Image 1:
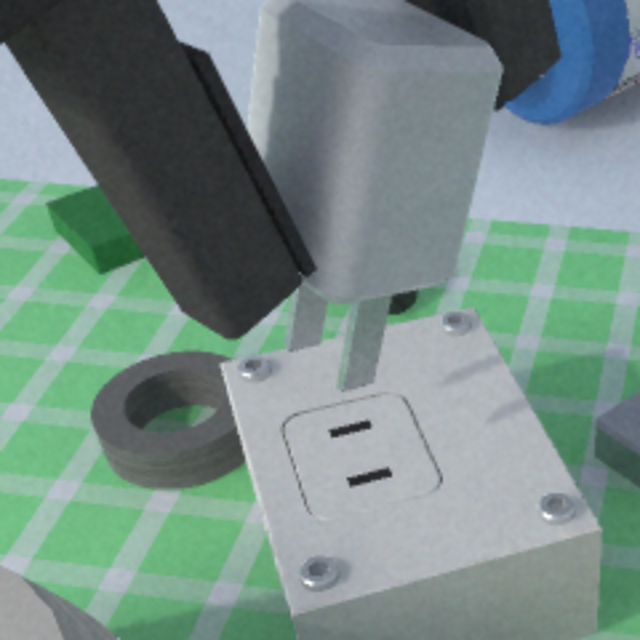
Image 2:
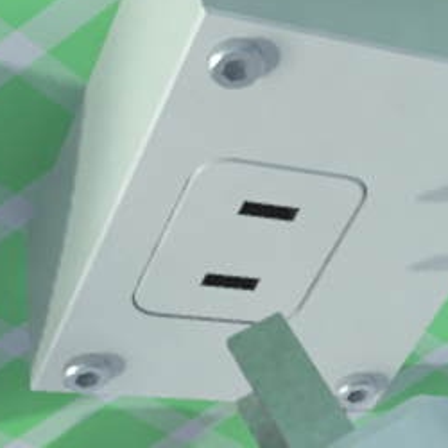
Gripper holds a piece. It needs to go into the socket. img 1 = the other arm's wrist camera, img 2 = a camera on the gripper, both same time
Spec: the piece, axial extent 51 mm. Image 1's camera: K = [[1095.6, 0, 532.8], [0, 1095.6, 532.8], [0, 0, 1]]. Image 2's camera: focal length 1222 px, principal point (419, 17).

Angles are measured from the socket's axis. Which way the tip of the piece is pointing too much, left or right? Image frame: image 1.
It points too much to the left.

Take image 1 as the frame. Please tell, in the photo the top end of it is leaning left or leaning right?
right

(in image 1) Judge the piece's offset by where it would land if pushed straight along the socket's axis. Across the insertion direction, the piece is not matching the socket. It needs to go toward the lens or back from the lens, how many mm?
Toward the lens, 1.0 mm.

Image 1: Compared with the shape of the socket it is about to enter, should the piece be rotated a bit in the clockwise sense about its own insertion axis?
Yes

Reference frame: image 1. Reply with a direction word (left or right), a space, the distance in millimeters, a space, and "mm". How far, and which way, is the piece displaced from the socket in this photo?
left 2.7 mm

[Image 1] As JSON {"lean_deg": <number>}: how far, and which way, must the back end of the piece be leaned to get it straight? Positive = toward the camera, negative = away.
{"lean_deg": 7}
